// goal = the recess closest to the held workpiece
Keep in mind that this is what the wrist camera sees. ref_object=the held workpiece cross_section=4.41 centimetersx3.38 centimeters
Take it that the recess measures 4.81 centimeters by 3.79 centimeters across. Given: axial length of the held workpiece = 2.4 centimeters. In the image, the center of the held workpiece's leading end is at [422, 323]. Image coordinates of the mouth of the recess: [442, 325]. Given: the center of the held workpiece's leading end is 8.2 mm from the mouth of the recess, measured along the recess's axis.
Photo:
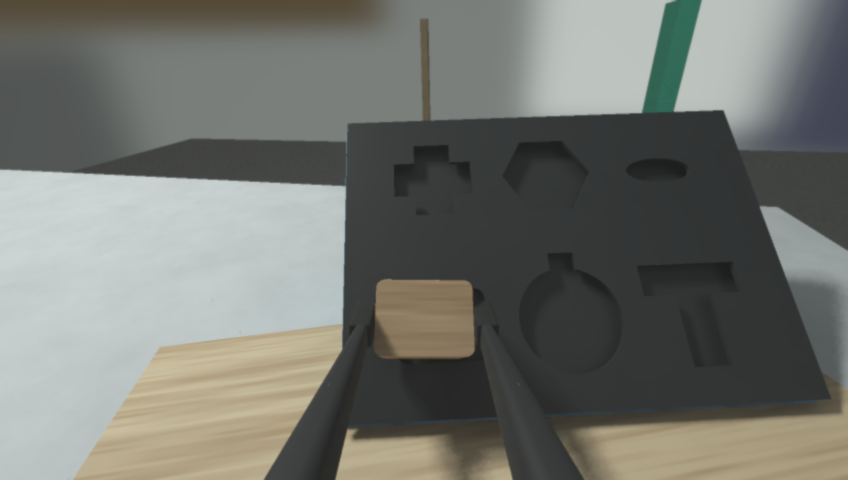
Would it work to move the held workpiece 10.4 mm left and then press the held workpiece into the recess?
No. That move goes the wrong way. Swing the held workpiece's rear end 2° left, pivoting on its leading end. Turn it 3° counterclockwise, as seen from its rear end. Shift the held workpiece 10.4 mm right. Then guide it straight in.
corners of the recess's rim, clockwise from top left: [395, 291], [483, 287], [491, 360], [397, 365]
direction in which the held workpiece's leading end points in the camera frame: [-0.05, 0.33, 0.94]
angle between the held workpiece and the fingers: 36°
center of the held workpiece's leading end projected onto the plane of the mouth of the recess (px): [422, 325]
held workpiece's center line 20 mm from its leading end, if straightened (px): [422, 317]
